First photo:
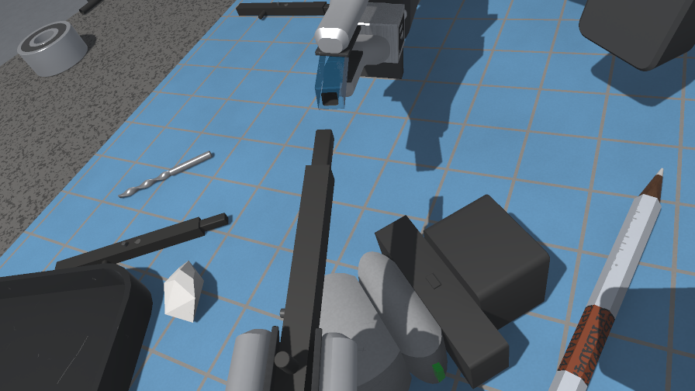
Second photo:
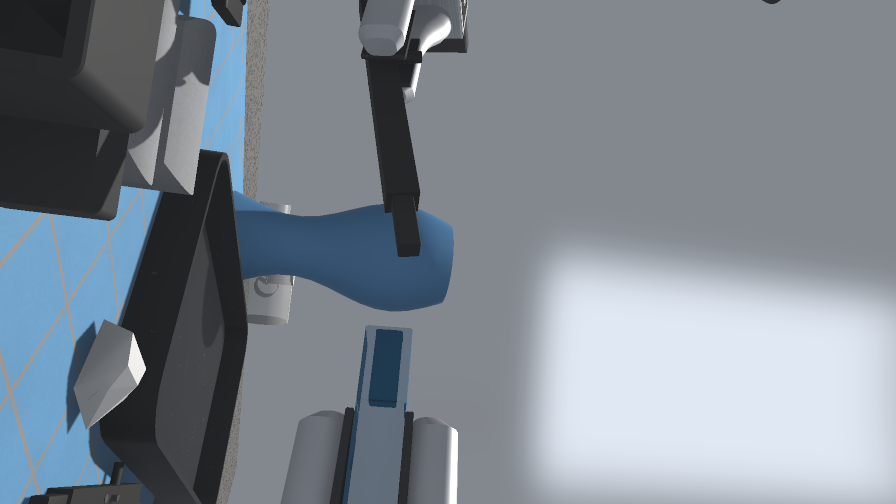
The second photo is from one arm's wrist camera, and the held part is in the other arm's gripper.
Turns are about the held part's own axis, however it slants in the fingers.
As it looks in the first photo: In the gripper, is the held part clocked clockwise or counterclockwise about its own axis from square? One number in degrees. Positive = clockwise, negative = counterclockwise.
-12.6

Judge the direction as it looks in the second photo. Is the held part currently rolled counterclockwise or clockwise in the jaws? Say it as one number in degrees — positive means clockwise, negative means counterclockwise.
12.6

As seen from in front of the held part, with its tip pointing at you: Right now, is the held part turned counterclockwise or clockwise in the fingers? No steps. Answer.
clockwise
